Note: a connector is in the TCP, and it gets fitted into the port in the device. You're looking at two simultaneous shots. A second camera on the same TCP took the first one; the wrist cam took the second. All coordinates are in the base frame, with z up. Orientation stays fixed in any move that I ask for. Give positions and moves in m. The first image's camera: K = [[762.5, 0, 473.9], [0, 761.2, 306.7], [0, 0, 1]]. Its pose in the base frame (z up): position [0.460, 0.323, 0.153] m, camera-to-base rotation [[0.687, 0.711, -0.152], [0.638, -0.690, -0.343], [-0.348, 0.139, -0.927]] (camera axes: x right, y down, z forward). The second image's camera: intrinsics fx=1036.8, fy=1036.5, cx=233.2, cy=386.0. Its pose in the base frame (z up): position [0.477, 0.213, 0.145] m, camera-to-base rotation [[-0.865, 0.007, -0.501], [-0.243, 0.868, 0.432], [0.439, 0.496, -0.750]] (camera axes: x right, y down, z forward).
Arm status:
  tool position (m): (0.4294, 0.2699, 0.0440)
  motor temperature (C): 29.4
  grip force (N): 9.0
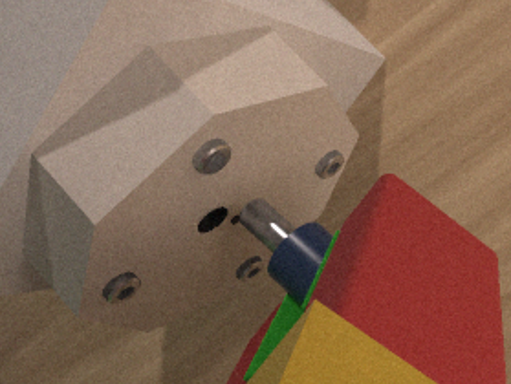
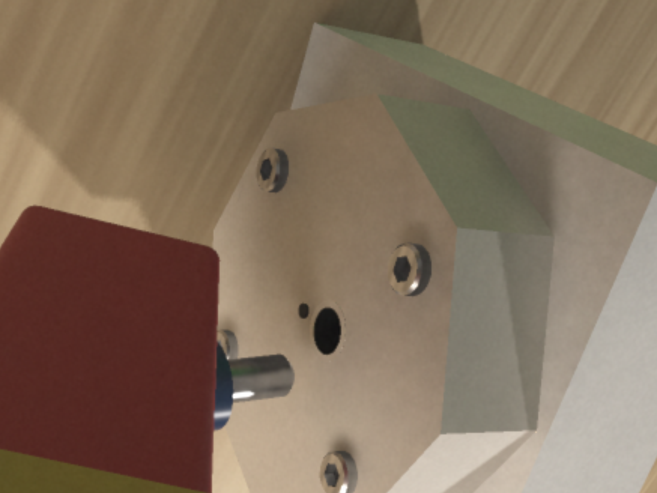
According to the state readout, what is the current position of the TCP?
(0.4294, 0.2699, 0.0440)
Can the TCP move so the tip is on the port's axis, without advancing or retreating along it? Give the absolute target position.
(0.4294, 0.2635, 0.0441)
